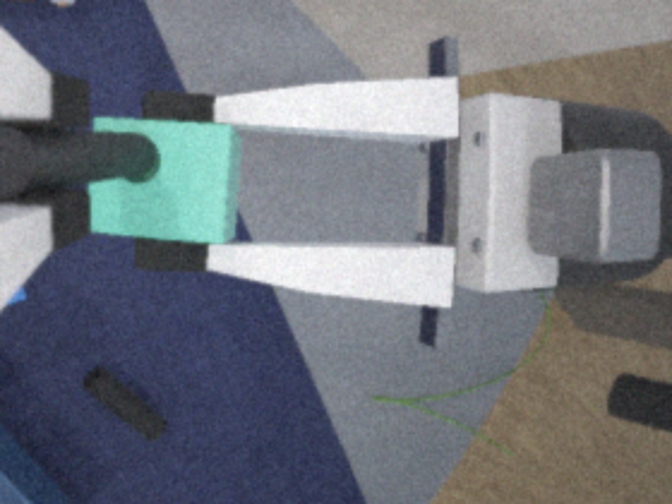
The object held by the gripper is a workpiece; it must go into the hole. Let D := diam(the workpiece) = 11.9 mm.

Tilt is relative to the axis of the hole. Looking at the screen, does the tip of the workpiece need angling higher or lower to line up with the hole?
Lower

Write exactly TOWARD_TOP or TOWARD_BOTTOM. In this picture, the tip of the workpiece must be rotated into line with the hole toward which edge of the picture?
TOWARD_BOTTOM

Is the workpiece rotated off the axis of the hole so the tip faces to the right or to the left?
Right

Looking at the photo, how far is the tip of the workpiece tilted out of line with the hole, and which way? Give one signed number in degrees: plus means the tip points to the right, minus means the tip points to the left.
4°

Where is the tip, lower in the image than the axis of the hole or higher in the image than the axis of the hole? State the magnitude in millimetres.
Higher, 1.6 mm

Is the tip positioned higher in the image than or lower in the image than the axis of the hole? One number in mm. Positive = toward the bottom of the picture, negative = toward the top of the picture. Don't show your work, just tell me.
-1.6

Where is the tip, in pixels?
(135, 154)

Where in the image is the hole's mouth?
(138, 160)

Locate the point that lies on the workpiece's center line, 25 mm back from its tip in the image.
(101, 156)

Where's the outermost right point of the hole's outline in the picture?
(161, 160)

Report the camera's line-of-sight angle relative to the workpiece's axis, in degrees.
19°

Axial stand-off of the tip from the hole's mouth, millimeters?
Can't tell exactly when looking along the axis: roughly 0 to 16 mm. A side view would settle it.

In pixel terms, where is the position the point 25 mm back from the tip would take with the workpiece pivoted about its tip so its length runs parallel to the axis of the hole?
(109, 145)

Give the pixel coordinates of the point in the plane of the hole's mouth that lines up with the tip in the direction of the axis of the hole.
(136, 154)

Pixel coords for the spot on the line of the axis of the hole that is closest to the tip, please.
(137, 160)
